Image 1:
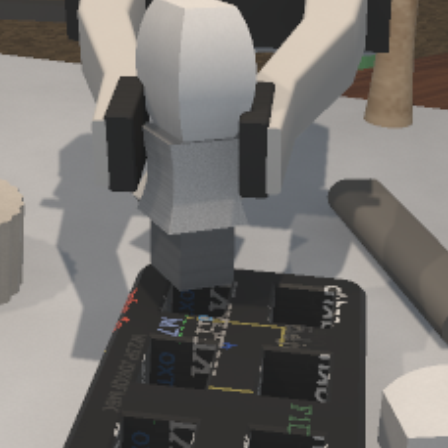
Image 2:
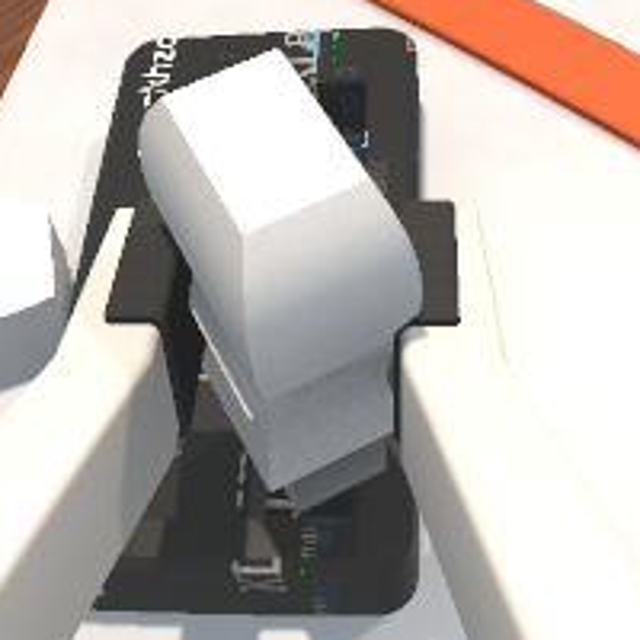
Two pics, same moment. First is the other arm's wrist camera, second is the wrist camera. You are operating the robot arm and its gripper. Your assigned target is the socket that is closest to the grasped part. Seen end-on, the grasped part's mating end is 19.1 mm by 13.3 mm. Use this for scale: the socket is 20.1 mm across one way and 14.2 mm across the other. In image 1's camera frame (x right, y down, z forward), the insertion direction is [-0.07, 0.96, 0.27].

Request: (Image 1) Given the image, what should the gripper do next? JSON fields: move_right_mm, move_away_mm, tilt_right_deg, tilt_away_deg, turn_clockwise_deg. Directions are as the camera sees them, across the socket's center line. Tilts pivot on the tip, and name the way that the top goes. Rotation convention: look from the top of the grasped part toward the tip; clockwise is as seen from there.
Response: {"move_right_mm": 1.8, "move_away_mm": -0.7, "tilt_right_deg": 2, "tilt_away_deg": -4, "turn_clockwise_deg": 30}
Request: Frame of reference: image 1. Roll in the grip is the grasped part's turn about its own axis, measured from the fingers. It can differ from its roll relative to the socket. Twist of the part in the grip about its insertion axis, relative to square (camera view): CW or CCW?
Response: CCW
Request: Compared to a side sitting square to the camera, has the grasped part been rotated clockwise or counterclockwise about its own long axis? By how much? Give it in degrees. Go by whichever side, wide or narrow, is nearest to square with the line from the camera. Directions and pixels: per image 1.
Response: 22° counterclockwise
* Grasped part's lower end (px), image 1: (191, 274)
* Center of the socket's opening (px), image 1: (197, 294)
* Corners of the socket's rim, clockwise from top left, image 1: (174, 273), (232, 279), (222, 316), (160, 310)
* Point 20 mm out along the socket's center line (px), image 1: (202, 215)
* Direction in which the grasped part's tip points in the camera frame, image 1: [-0.03, 0.98, 0.21]
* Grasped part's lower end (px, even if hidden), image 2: (310, 437)
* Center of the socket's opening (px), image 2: (301, 450)
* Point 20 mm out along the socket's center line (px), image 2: (281, 377)
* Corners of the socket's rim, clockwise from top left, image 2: (257, 390), (353, 389), (348, 514), (246, 514)
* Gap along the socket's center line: 4.8 mm
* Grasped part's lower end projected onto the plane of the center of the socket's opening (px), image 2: (314, 453)
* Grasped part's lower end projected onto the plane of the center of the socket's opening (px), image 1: (190, 292)
